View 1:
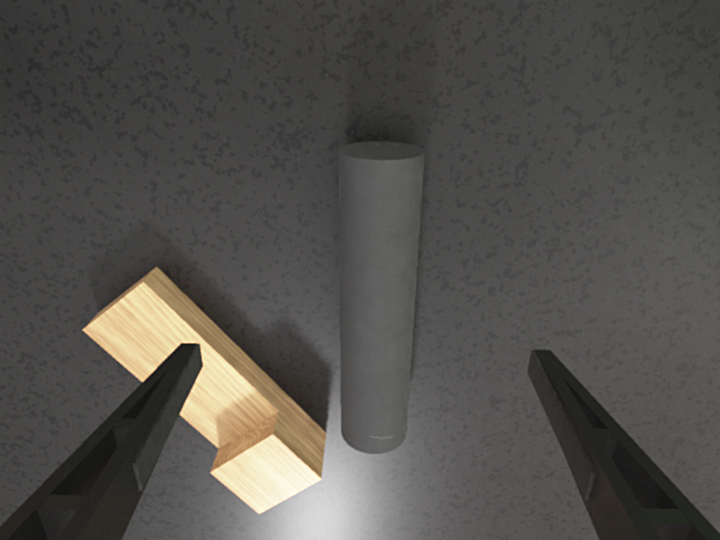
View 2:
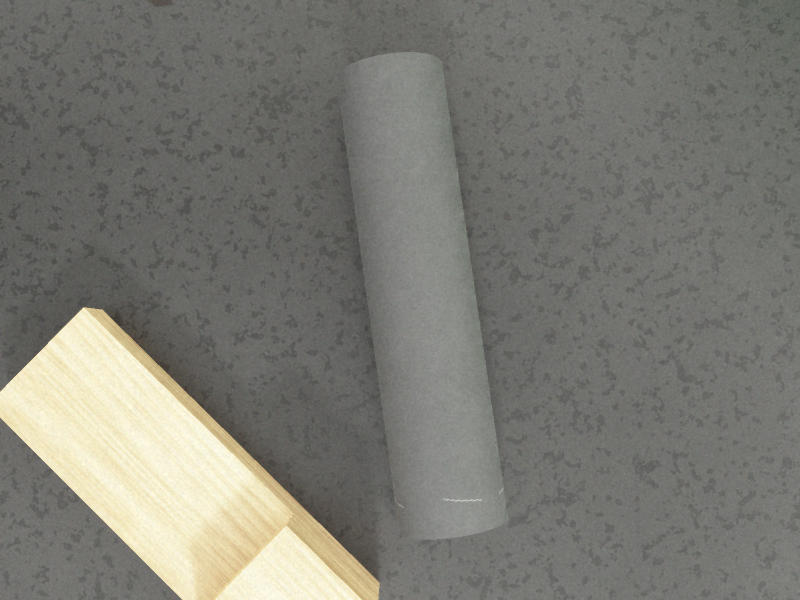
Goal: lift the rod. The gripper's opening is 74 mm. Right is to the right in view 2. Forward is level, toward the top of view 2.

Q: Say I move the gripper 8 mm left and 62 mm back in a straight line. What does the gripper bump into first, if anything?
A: Nothing
